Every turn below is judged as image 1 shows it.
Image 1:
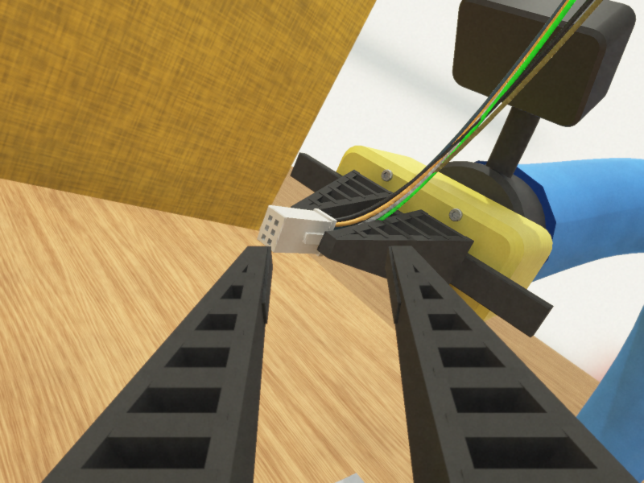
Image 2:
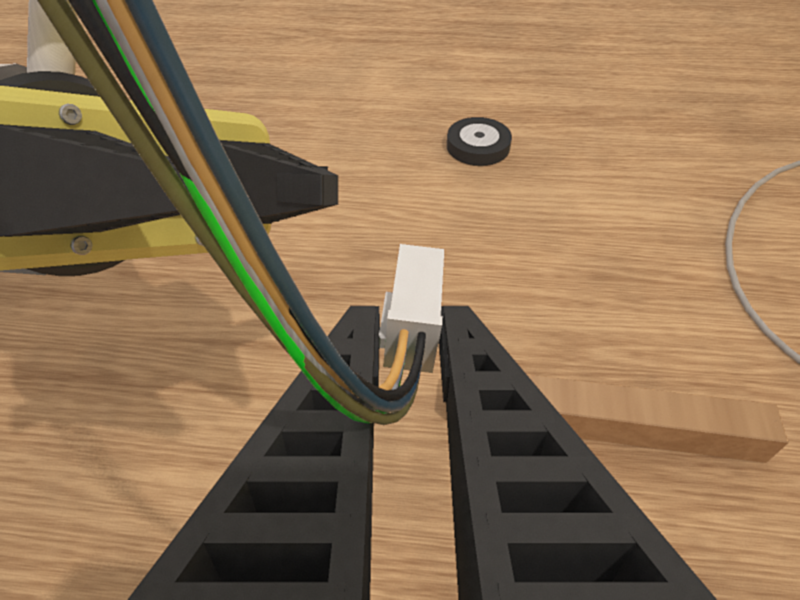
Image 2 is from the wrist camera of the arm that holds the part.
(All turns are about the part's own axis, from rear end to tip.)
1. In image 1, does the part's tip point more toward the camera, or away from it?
Toward
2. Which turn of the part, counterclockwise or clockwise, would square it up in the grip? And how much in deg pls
Clockwise, 4 degrees
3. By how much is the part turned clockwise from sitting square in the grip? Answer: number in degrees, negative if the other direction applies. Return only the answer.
-4
